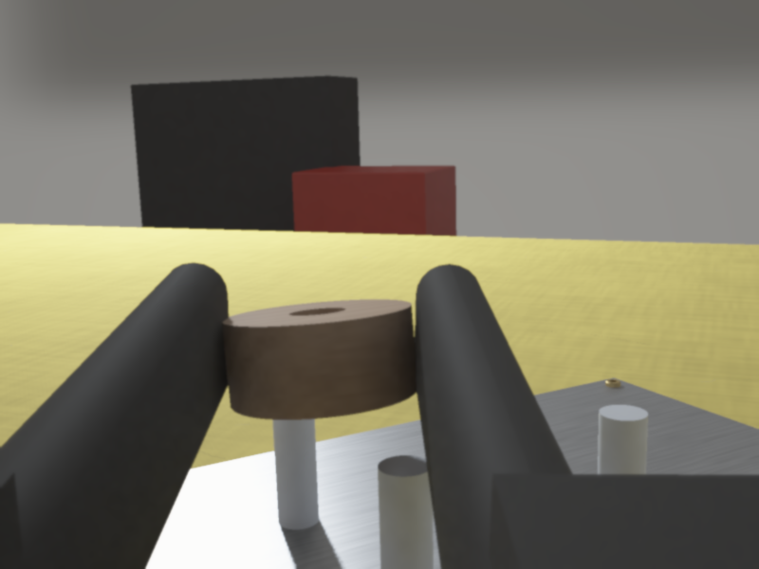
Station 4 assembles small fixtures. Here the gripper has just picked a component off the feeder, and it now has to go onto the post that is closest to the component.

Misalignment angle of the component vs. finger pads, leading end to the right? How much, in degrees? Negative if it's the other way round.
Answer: 5
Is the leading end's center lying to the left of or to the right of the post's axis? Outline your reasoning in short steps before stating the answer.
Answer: Leading end at (325, 396), post at (404, 465)
Gap along the axis ≈ 8.6 mm
Pushed straight on, it lands at (327, 448)
Its miss has a component of 76.8 px to the left
Scale that way ≈ 6.51 px/mm
Offset = 76.8 / 6.51 = 11.8 mm
=> left
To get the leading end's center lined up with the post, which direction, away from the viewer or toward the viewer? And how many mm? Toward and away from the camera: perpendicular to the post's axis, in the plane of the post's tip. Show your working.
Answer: Leading end at (325, 396), post at (404, 465)
Gap along the axis ≈ 8.6 mm
Pushed straight on, it lands at (327, 448)
Its miss has a component of 19.9 px away from the viewer
Scale that way ≈ 2.51 px/mm
Offset = 19.9 / 2.51 = 7.9 mm
=> 7.9 mm toward
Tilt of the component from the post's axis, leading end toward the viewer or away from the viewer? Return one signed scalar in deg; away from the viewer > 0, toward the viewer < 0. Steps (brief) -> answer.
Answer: If it were straight, the component would be seen about 72° from end-on
It's seen about 78° from end-on
Its upper end leans 78 - 72 = 6° away from the viewer, so its leading end points toward the viewer
=> -6
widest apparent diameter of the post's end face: 54 px
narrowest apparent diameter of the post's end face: 22 px
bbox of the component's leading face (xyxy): [231, 377, 418, 420]
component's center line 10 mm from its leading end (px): (319, 333)
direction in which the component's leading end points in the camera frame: [0.08, 0.99, 0.09]
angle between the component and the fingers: 99°
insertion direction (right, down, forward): [0.03, 0.98, 0.19]
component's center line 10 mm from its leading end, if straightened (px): (322, 334)
